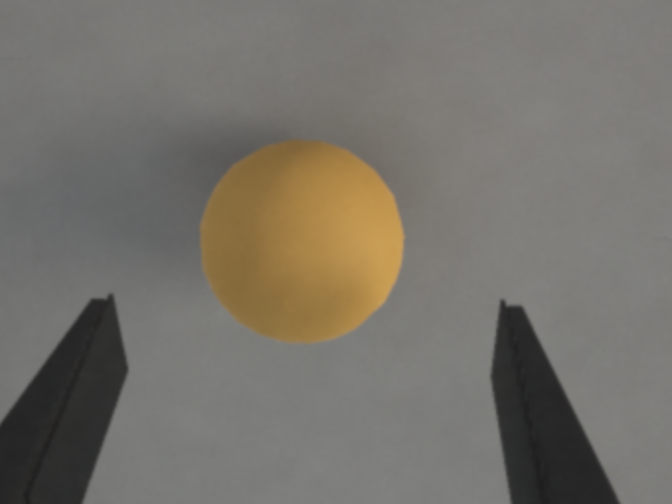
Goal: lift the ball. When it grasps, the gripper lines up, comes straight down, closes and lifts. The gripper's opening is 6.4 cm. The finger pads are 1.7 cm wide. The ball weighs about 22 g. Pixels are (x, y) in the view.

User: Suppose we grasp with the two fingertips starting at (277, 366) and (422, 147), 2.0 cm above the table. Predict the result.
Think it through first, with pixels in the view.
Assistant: Way in: clear.
The fingers overlap it by 2.1 cm from their tips.
Width at the pads: 4.0 cm
Once gripped, the pads press on it about 10° from head-on.
Weight: about 22 g
Center of mass: (302, 241), 1.0 cm horizontally from the middle of where it's gripped
The pads can hold that.
Answer: It's held firmly, and lifts cleanly.
